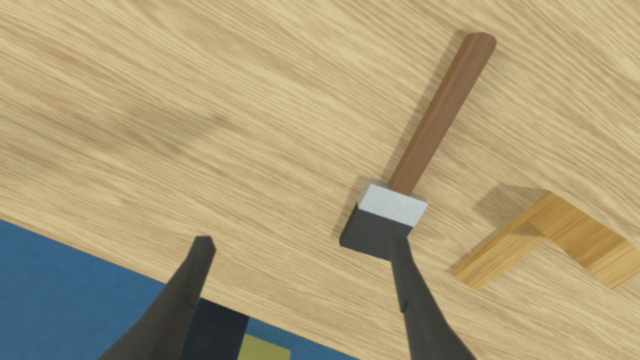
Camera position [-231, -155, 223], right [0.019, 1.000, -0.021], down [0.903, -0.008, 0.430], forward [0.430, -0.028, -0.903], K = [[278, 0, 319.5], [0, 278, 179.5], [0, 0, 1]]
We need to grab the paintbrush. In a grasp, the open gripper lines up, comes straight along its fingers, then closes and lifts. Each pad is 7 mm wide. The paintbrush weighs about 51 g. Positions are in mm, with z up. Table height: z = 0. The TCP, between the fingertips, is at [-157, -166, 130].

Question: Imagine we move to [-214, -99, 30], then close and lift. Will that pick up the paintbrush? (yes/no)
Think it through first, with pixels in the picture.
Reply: Open fingertips: [357, 74] and [470, 73]
Their height above the table: 30 mm
Way in: clear.
Between the pads: nothing. They close 17 mm short of it.
Answer: no
